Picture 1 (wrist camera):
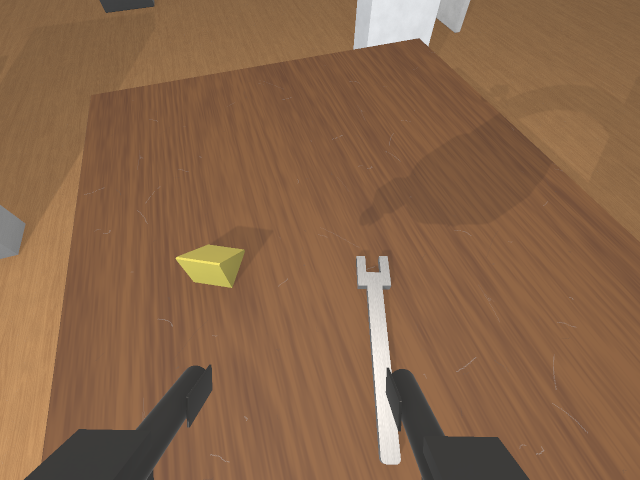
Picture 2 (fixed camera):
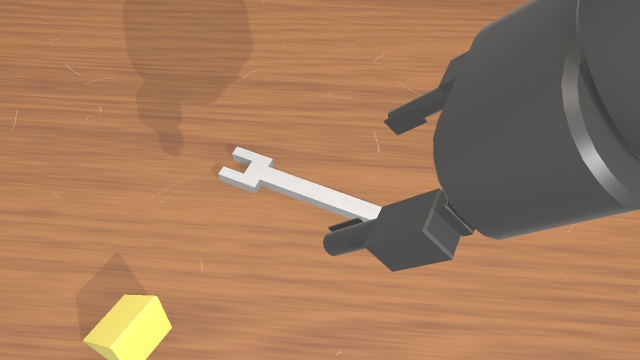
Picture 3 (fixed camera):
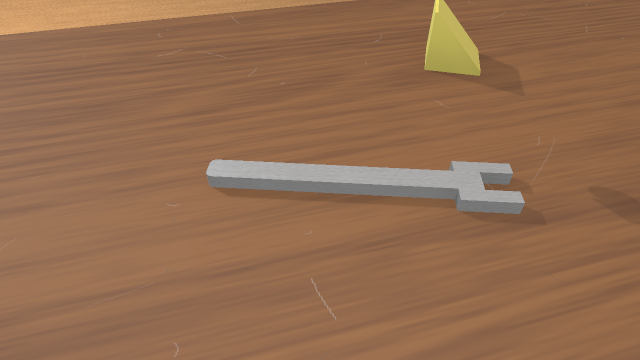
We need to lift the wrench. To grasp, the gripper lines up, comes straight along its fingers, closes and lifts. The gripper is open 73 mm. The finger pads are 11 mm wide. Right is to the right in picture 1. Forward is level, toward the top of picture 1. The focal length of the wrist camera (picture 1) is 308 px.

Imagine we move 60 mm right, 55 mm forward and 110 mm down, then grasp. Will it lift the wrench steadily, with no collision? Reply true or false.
true
